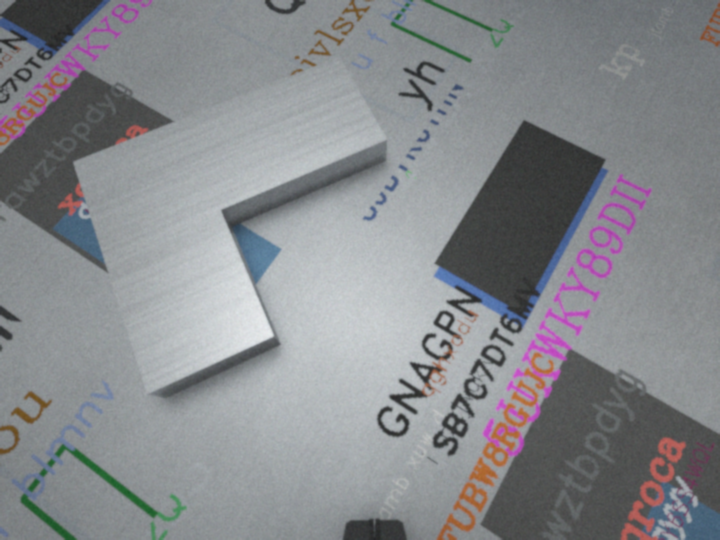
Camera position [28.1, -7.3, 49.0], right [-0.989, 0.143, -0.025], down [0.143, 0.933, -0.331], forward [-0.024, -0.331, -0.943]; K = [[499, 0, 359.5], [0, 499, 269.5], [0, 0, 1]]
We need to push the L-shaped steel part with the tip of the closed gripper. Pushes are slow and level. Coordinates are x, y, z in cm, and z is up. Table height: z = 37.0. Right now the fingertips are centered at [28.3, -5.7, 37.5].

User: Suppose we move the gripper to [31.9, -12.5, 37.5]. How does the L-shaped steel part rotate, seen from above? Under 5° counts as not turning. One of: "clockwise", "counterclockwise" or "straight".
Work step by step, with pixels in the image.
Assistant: The push goes from [374, 527] to [191, 251].
In the image, it goes mostly up.
The center of mass is at [223, 202].
The push's line passes left of the center of mass.
Pushing up, left of the center of mass, turns it clockwise.
Answer: clockwise
